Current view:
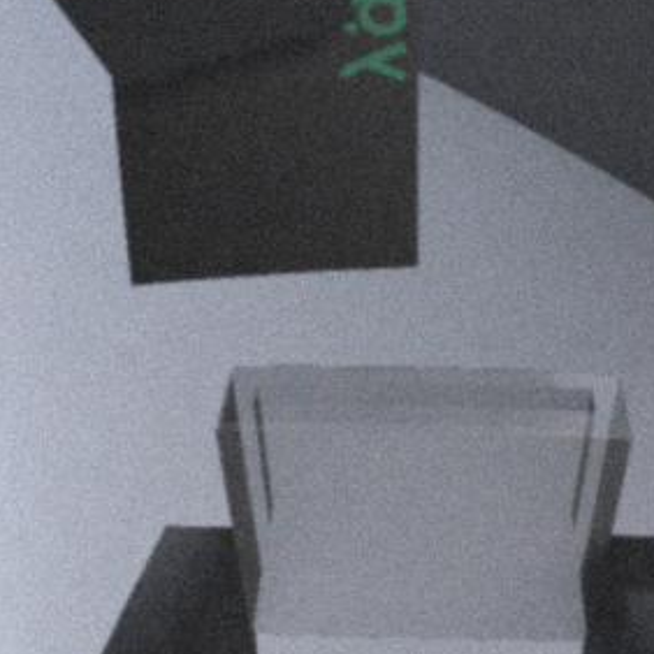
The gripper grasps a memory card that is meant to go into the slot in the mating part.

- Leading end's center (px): x=274, y=272
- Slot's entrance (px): x=424, y=394
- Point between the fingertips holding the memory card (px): x=238, y=34
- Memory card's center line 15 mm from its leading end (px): x=265, y=96
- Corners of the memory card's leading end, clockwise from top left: x=134, y=280, x=414, y=262, x=418, y=268, x=131, y=287
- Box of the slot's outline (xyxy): [252, 382, 596, 411]
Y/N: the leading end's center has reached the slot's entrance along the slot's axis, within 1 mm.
Yes
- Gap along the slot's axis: 0.07 cm
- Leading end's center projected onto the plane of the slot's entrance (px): x=274, y=279
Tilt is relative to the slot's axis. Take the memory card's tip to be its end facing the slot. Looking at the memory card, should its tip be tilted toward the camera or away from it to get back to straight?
away
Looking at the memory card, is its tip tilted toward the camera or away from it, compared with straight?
toward
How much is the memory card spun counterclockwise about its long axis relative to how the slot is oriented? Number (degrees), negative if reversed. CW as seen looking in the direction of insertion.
9
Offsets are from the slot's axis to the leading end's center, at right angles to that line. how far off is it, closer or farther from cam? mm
farther, 16.7 mm
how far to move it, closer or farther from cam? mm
closer, 16.7 mm
